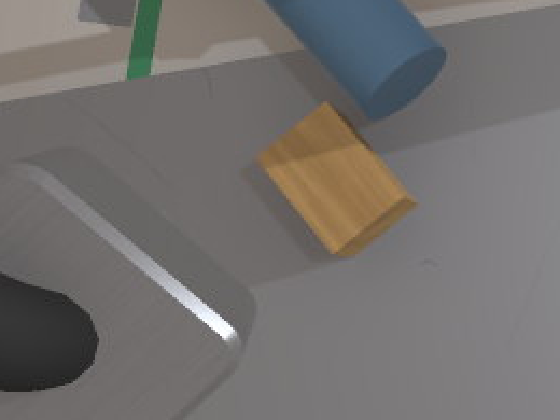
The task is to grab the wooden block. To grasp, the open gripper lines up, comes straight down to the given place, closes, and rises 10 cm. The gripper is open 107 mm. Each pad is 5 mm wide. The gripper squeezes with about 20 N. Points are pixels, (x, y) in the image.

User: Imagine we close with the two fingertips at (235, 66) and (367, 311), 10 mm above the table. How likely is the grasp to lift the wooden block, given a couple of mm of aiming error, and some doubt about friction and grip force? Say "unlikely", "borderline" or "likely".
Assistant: borderline
